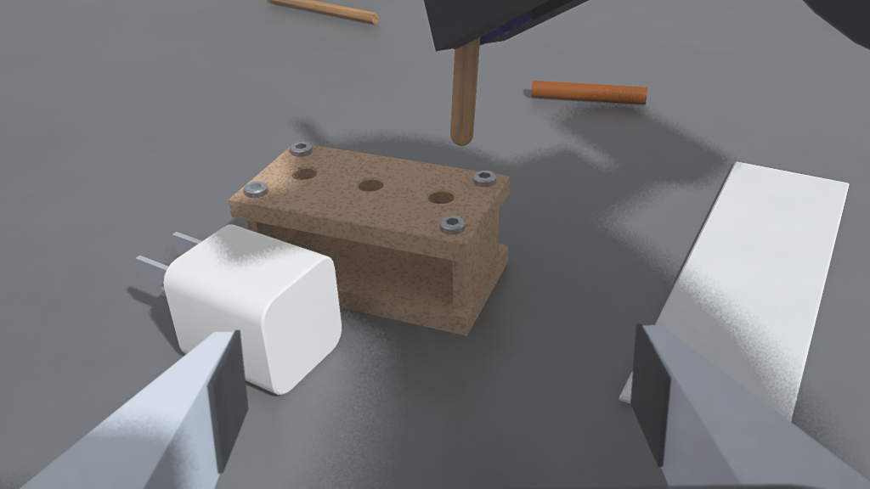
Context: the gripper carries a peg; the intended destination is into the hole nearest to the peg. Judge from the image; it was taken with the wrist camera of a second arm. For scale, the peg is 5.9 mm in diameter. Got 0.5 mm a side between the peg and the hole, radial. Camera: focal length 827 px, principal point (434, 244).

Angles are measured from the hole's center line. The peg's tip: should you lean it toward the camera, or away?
away
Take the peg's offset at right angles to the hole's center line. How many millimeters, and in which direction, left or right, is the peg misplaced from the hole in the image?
5.5 mm, right
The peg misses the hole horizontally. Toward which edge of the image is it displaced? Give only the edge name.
right
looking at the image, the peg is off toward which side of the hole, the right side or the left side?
the right side
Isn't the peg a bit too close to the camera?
Yes
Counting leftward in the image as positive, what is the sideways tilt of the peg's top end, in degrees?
-4°
